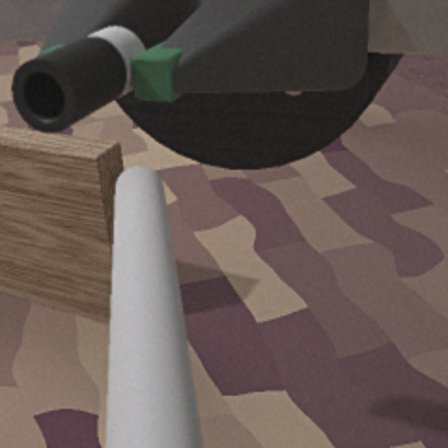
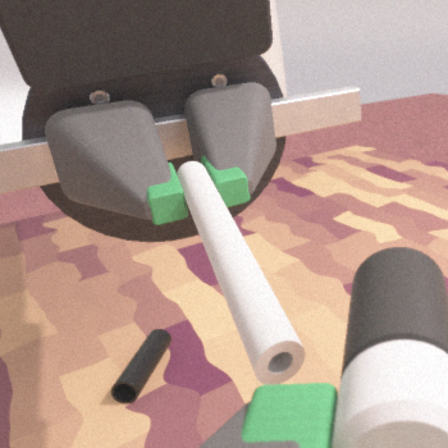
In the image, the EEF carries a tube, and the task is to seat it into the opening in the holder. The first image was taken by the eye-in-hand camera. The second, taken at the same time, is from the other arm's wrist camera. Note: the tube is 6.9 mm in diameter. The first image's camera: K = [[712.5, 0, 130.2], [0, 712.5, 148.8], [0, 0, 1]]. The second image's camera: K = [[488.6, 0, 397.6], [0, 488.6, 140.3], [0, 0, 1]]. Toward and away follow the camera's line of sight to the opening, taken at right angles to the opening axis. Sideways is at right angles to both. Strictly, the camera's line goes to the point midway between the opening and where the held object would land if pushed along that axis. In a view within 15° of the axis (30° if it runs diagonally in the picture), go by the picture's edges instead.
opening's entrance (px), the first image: [42, 97]
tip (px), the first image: [139, 189]
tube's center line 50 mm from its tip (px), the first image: [152, 419]
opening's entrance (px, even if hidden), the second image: [398, 288]
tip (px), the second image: [280, 363]
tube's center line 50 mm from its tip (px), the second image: [208, 210]
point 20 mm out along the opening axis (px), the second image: [396, 217]
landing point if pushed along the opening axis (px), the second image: [277, 373]
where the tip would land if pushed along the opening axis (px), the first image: [145, 184]

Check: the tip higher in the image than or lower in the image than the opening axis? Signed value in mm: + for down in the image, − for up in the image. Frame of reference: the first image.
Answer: 18.9

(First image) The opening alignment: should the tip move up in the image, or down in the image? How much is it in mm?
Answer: up, 18.9 mm

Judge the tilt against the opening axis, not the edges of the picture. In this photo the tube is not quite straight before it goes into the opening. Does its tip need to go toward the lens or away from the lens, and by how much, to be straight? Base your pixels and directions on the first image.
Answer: Toward the lens, 27°

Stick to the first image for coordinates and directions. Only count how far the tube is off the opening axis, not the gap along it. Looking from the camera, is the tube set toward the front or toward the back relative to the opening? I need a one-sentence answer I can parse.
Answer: It is set toward the front.
